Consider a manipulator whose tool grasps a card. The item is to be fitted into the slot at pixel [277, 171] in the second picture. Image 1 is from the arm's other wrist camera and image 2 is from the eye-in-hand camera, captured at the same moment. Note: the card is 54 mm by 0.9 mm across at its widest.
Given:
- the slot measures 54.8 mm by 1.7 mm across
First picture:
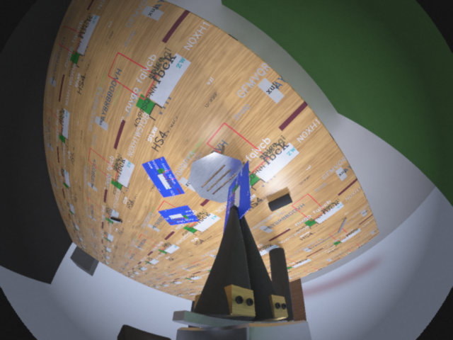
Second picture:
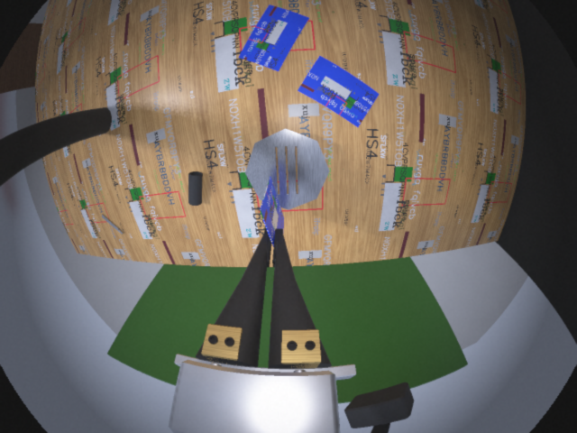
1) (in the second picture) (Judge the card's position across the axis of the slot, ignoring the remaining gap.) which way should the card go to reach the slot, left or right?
left

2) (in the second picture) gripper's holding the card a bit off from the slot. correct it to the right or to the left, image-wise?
to the left

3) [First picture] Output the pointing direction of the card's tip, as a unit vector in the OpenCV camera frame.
[0.09, -0.53, 0.84]

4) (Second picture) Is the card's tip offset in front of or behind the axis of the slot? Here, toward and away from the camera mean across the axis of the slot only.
Behind

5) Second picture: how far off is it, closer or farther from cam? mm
farther, 29.4 mm

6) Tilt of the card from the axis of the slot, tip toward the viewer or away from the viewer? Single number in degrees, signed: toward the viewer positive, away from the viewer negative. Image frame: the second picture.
-1

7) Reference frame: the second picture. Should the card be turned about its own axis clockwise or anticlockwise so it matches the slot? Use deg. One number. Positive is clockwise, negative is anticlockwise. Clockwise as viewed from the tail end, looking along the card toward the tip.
13

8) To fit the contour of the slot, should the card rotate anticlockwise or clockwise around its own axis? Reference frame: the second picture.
Clockwise

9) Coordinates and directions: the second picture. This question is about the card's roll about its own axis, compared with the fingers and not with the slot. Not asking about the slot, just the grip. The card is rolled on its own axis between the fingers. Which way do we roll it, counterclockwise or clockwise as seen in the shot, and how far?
Clockwise, 16°

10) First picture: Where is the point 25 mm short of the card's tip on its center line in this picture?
(237, 185)

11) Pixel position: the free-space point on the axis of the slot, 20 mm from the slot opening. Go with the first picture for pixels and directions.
(222, 193)

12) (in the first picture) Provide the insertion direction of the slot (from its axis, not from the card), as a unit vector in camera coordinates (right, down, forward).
[0.06, -0.55, 0.83]

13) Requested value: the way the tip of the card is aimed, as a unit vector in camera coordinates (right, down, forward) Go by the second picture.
[0.00, -0.46, 0.89]

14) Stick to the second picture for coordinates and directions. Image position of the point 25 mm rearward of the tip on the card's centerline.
(276, 207)

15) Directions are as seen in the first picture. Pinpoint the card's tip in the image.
(238, 174)

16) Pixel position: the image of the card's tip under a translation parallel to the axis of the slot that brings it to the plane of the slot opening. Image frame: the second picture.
(277, 196)

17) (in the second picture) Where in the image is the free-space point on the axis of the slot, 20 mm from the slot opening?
(275, 176)

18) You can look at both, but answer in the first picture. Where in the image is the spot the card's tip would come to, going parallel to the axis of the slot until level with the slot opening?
(238, 173)

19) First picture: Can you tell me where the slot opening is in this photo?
(223, 184)

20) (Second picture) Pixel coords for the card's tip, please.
(277, 198)

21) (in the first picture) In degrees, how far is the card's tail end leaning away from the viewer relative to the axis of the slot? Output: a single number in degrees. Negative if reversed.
-1
